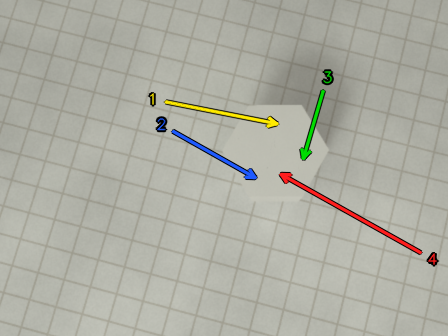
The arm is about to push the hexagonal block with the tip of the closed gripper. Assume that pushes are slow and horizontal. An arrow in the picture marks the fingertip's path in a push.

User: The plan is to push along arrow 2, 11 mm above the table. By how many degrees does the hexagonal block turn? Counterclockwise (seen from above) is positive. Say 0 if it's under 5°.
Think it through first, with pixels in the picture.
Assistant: The push goes from (173, 131) to (254, 177).
In the picture, it goes mostly right.
The center of mass is at (275, 156).
The push's line passes below the center of mass.
Pushing right, below the center of mass, turns it counterclockwise.
Answer: 30
